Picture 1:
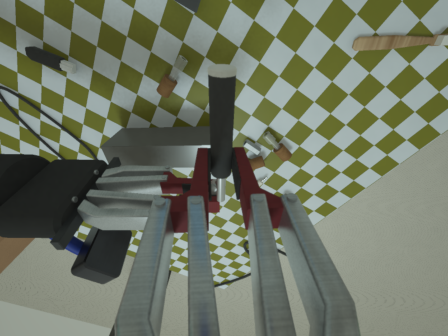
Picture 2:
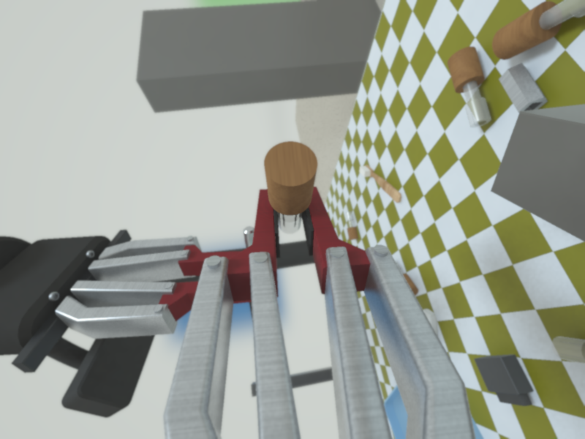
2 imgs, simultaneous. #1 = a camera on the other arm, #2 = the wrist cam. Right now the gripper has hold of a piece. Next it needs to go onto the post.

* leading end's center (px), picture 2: [289, 223]
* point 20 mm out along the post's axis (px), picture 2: [244, 196]
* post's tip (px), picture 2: [248, 228]
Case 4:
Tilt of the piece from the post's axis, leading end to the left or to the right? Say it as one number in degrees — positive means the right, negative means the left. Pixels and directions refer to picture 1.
+31
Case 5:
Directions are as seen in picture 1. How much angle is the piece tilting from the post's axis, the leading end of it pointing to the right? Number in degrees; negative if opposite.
+31
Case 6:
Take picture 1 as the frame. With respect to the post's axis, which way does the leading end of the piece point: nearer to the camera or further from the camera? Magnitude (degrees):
1 degree further
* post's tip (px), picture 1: [220, 199]
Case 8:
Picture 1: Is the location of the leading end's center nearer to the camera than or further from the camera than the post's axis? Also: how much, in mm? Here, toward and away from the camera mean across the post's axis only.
22 mm further
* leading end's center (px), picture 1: [218, 183]
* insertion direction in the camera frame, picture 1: [0.02, -0.78, -0.62]
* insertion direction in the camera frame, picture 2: [0.01, 0.80, 0.60]
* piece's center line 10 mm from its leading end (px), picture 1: [212, 191]
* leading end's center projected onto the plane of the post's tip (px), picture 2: [289, 228]
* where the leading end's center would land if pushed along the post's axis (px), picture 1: [218, 180]
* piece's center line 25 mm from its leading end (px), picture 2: [290, 201]
